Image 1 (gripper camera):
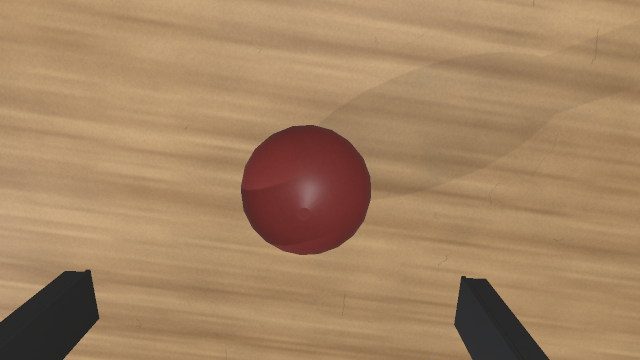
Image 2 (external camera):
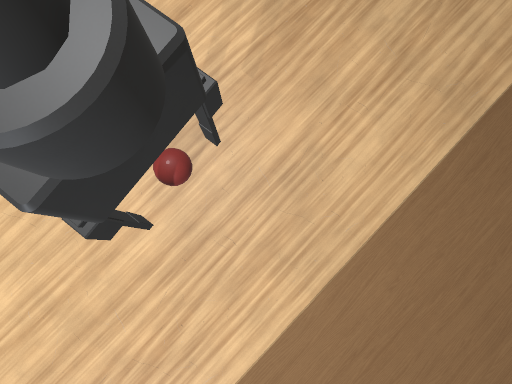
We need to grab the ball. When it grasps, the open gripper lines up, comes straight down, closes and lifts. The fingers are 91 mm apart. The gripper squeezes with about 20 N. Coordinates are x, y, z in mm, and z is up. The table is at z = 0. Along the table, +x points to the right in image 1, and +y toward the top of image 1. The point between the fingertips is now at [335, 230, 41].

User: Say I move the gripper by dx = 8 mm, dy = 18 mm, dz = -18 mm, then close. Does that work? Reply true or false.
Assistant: true

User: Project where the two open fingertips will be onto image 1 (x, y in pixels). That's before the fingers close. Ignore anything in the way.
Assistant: [149, 202] and [468, 208]
